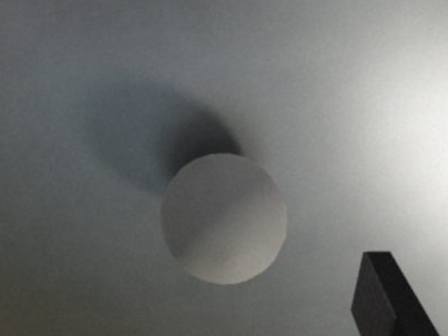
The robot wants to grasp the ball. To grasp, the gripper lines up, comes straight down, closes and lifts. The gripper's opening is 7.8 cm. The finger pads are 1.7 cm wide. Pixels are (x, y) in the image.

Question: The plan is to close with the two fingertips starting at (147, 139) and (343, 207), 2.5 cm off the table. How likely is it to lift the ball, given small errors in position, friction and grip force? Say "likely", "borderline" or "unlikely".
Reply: unlikely
